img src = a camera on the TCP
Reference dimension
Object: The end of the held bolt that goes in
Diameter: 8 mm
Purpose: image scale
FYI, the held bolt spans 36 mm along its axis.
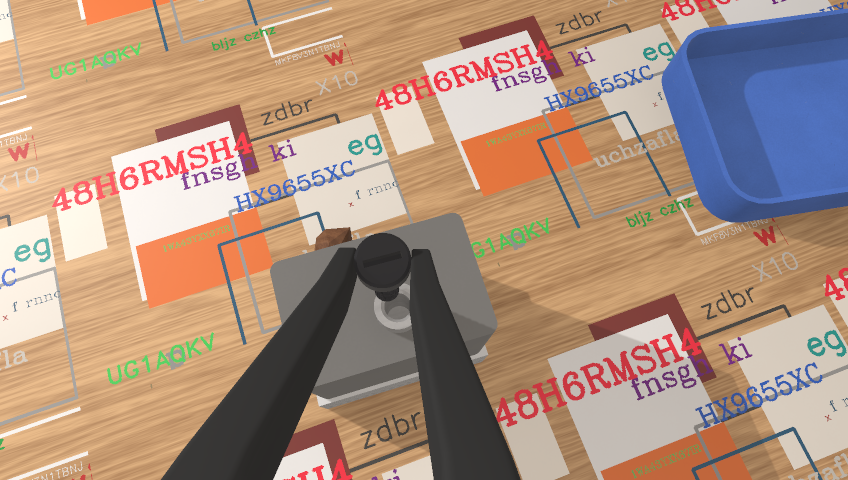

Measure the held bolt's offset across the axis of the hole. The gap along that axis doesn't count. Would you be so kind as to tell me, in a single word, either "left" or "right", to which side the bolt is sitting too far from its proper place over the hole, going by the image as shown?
left
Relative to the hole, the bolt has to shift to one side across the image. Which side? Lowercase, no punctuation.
right
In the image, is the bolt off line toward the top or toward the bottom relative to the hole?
Toward the top
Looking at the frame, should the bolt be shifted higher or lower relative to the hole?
Lower
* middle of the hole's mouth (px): (397, 305)
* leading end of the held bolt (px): (387, 289)
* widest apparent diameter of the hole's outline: 27 px
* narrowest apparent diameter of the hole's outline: 26 px
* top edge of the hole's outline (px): (397, 292)
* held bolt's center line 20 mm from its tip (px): (384, 274)
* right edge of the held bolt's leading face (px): (399, 290)
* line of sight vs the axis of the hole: 12°
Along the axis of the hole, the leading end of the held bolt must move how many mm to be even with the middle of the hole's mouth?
Can't tell exactly from nearly end-on: about 0 to 14 mm. A look from the side would help.
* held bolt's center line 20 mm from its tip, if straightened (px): (383, 273)
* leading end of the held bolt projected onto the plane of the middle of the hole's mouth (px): (387, 292)
